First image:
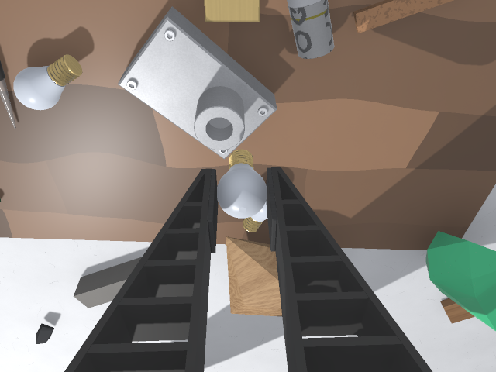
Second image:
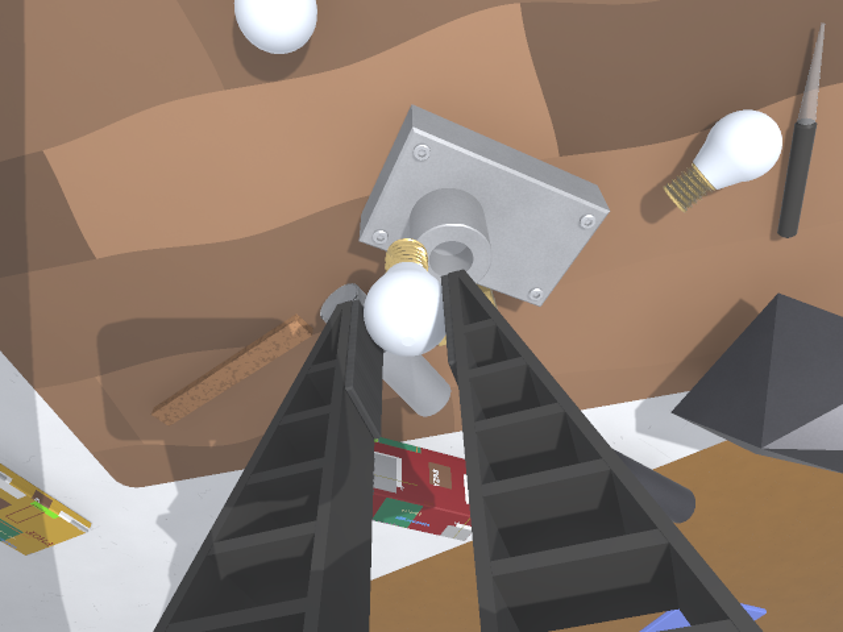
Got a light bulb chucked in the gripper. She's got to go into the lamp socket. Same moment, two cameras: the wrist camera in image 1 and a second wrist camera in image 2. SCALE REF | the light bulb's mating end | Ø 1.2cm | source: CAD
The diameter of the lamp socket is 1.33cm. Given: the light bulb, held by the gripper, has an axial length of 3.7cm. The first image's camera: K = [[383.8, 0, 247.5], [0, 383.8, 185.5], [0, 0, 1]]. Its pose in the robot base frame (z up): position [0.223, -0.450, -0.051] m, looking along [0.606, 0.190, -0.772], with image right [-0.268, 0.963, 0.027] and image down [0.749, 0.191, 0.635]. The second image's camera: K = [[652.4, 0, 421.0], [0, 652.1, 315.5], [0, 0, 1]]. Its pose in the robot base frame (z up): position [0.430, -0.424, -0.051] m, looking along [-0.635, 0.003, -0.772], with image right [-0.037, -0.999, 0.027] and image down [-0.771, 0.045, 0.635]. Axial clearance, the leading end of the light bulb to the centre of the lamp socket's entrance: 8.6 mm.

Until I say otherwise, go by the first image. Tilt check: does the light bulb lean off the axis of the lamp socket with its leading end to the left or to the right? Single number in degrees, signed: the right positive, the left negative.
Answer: 0.0

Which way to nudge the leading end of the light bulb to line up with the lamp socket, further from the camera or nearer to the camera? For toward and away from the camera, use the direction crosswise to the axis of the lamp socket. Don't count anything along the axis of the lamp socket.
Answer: nearer

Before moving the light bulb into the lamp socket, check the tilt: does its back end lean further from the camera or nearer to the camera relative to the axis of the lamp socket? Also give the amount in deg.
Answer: 0.0°

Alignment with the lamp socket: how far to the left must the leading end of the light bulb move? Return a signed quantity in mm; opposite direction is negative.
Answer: 10.8

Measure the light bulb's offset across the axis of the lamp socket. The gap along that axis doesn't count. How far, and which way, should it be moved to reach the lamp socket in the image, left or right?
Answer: 10.8 mm left
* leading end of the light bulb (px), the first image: x=241, y=158
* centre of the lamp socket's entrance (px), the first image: x=219, y=129
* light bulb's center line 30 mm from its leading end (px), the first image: x=242, y=199
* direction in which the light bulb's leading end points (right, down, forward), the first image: [-0.03, -0.63, 0.77]
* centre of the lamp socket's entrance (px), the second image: x=451, y=259
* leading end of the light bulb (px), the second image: x=406, y=255
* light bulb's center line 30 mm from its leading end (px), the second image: x=407, y=323
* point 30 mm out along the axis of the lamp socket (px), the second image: x=458, y=324
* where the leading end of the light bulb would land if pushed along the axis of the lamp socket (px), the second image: x=406, y=238
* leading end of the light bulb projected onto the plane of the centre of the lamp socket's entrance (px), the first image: x=240, y=148

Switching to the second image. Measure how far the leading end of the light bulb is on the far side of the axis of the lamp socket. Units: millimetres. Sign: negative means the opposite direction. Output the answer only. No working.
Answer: -8.6

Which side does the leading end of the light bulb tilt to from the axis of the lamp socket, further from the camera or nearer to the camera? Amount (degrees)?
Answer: 0.0°
